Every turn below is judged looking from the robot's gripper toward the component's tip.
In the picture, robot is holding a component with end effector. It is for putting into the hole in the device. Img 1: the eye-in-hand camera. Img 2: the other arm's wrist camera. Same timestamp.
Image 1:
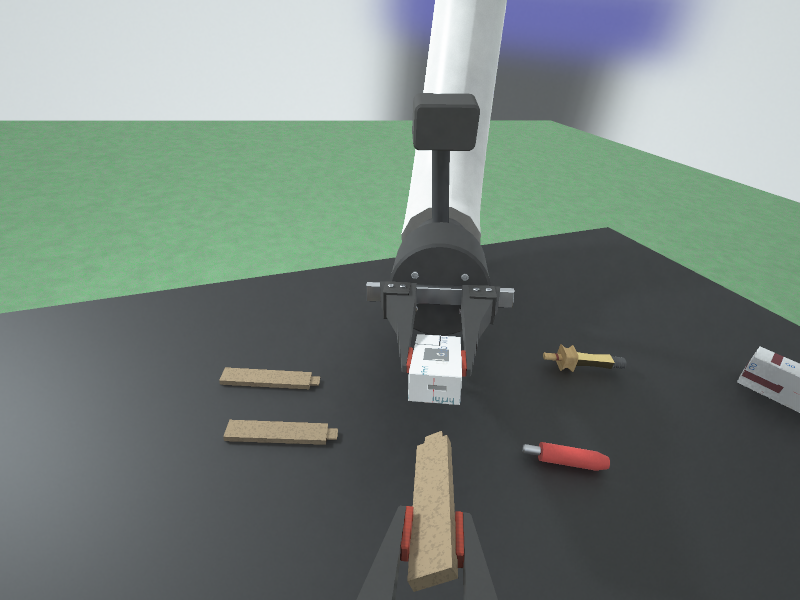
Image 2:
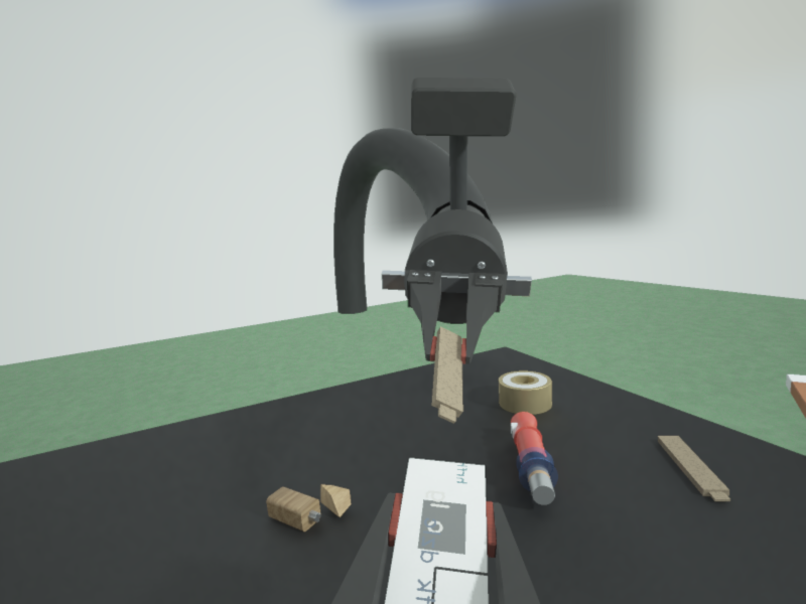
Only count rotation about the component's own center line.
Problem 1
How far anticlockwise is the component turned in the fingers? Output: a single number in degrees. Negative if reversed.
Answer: 27

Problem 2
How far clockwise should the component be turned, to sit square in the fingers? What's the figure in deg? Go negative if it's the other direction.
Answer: 27

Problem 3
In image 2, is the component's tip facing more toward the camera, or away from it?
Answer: toward
